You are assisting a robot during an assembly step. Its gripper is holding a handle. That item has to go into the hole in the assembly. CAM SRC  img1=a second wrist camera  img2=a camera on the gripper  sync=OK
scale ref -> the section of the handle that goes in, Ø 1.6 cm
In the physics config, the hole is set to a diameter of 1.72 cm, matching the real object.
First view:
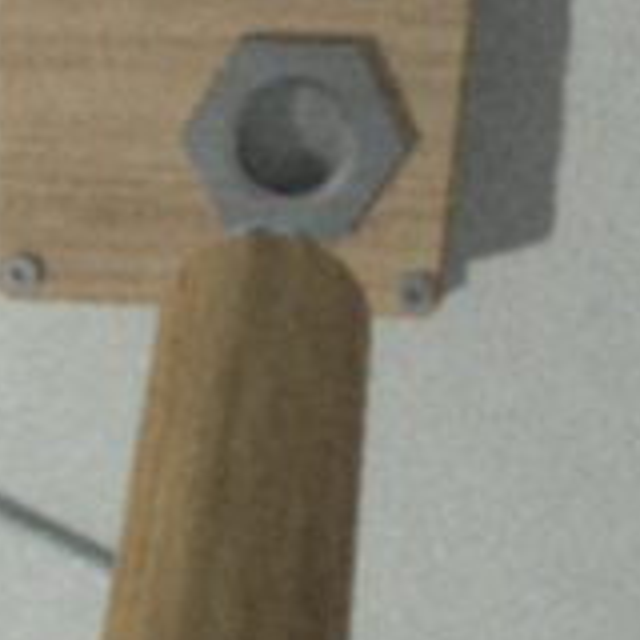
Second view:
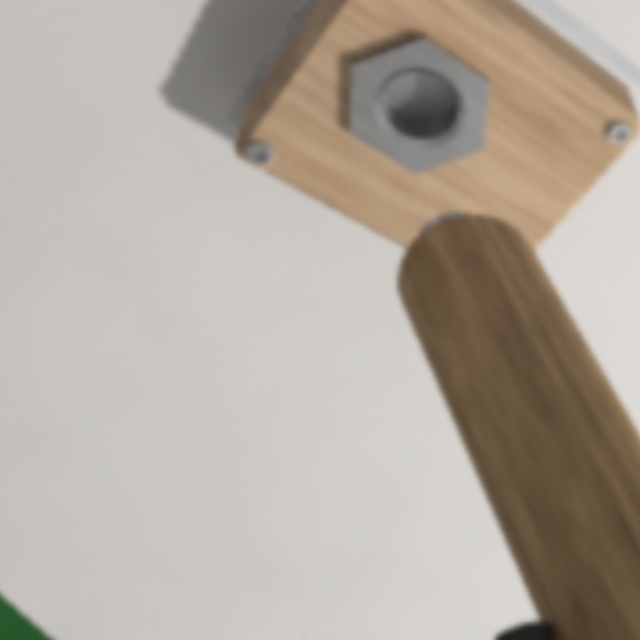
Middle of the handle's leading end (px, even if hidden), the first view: (270, 278)
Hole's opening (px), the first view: (292, 143)
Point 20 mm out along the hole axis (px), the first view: (297, 171)
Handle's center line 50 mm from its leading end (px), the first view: (239, 527)
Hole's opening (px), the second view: (420, 109)
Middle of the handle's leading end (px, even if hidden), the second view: (454, 249)
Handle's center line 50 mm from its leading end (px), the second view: (525, 389)
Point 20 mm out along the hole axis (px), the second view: (419, 150)
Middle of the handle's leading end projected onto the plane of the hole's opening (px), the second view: (449, 107)
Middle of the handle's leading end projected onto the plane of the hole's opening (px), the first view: (258, 171)

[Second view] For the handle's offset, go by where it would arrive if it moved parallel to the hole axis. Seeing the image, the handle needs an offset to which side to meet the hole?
The left

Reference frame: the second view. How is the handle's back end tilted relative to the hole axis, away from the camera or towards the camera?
Towards

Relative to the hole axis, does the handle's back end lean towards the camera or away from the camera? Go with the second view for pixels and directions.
Towards

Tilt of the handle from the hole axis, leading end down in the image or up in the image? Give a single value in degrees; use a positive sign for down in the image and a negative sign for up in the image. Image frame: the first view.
-13

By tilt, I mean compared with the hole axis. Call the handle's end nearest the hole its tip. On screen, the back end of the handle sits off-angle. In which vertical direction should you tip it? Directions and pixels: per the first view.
Up
